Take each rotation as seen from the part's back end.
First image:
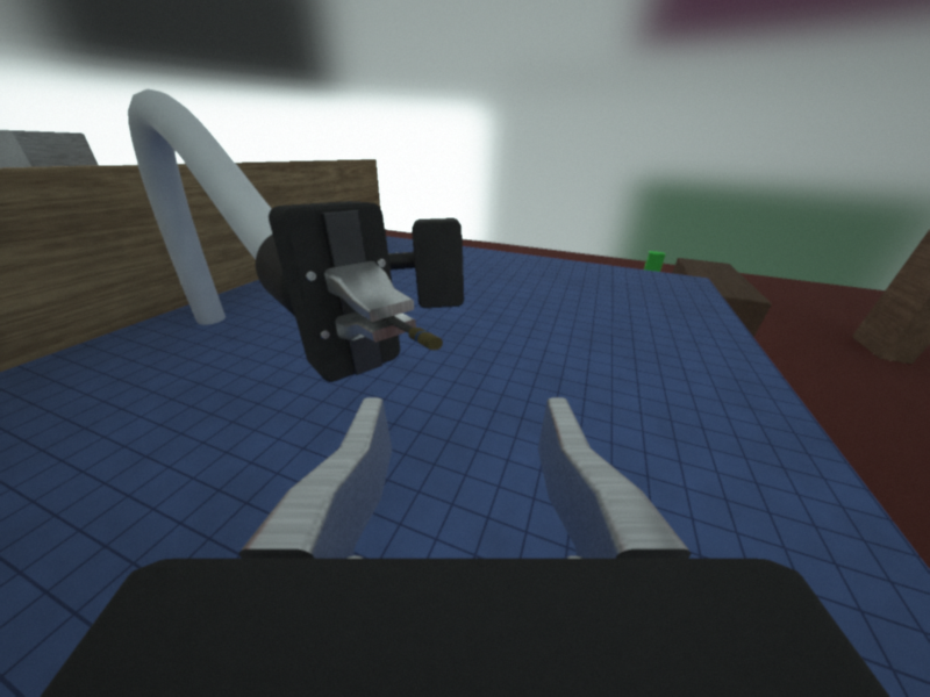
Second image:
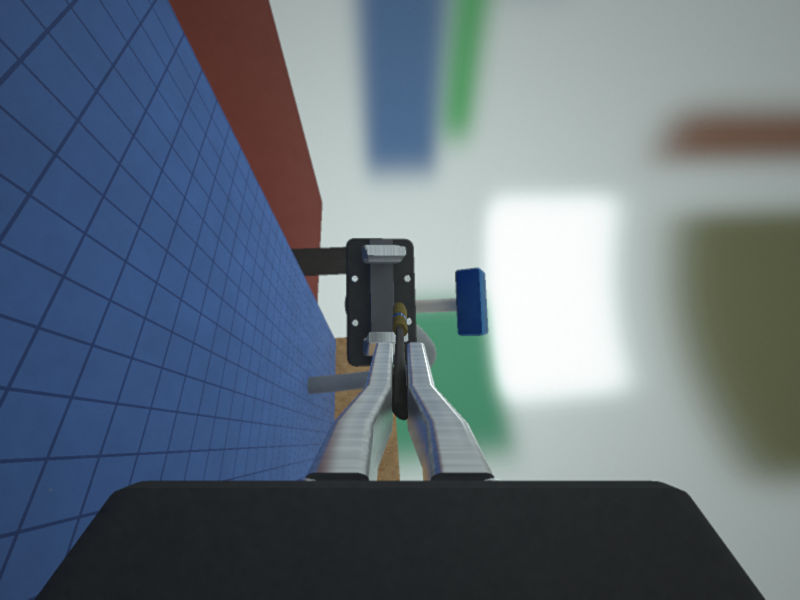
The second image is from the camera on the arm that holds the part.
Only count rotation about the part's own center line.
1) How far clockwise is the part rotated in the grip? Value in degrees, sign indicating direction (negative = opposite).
-19
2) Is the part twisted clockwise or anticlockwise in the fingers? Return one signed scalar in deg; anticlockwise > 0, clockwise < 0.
19
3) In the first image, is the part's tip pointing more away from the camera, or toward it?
toward
